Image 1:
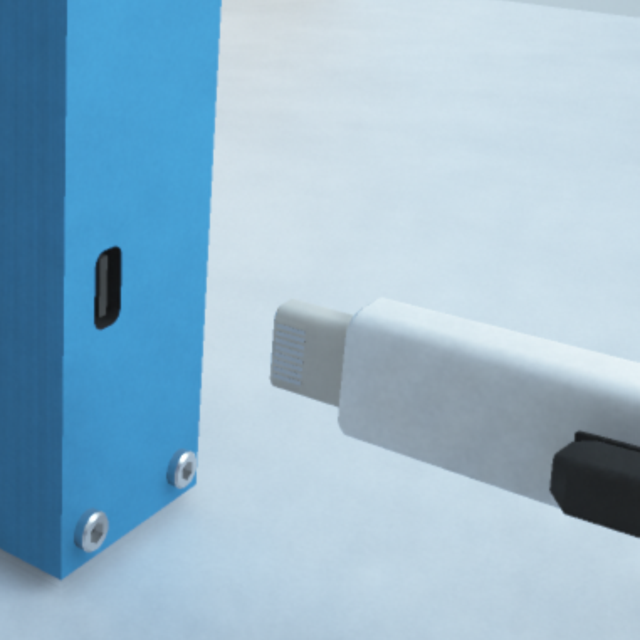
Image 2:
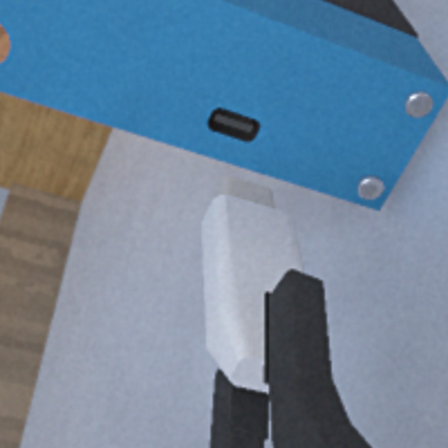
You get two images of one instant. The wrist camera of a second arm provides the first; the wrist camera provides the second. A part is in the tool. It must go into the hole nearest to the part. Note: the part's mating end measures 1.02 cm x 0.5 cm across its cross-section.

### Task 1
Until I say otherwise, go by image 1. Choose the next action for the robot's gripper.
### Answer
It's lined up and straight, so push it straight in.

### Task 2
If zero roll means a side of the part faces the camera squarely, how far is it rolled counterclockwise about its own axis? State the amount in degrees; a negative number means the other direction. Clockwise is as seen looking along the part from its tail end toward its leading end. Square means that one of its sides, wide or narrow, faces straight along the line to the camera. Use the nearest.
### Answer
26

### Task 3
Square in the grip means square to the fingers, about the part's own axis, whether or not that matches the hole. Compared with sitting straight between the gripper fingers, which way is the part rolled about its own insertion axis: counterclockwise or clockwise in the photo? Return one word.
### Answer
counterclockwise

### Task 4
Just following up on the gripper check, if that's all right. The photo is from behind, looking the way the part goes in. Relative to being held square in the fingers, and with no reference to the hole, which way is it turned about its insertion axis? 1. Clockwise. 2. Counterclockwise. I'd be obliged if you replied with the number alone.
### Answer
2
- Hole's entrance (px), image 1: (108, 288)
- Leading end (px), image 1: (281, 342)
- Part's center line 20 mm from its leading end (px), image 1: (456, 394)
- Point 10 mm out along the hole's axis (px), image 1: (173, 307)
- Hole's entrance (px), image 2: (233, 125)
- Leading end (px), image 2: (243, 191)
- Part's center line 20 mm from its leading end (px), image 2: (252, 261)
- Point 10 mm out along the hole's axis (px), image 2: (237, 149)
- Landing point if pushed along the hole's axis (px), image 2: (235, 125)
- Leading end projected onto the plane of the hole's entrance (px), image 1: (108, 290)
